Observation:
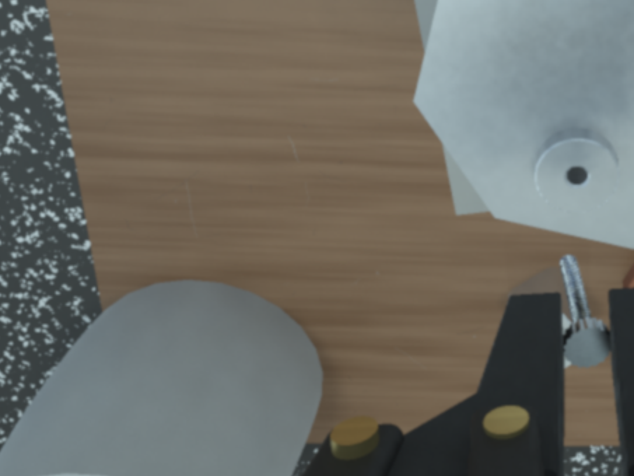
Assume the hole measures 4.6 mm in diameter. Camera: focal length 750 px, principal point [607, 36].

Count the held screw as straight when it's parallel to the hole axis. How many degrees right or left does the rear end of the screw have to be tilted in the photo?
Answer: 7.6° left.
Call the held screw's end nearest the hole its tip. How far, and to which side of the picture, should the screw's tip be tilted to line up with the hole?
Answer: 7.6° to the right
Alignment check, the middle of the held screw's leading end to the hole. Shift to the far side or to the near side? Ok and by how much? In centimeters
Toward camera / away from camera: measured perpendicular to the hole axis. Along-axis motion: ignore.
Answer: 0.48 cm to the far side
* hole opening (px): [577, 177]
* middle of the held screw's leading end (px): [568, 261]
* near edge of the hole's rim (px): [576, 167]
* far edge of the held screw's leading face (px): [568, 268]
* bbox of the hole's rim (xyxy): [566, 167, 587, 186]
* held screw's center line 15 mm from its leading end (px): [582, 321]
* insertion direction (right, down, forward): [-0.06, -0.34, 0.94]
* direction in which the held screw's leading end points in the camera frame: [-0.19, -0.33, 0.93]
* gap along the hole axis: 3.57 cm
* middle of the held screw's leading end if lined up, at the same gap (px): [581, 284]
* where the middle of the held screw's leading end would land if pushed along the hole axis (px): [566, 157]
